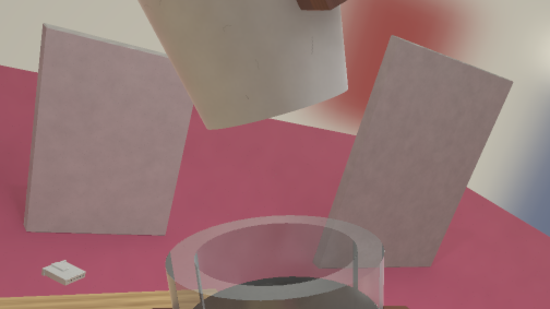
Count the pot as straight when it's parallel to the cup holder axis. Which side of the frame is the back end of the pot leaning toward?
Left

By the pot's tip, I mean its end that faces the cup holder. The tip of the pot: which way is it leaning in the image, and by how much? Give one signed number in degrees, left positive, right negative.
-14°

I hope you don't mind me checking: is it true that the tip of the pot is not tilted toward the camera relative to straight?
No

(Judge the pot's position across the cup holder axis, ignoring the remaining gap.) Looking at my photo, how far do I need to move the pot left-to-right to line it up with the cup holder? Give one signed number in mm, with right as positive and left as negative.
-2.1 mm

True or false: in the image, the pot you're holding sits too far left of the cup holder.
False

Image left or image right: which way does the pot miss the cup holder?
Image right
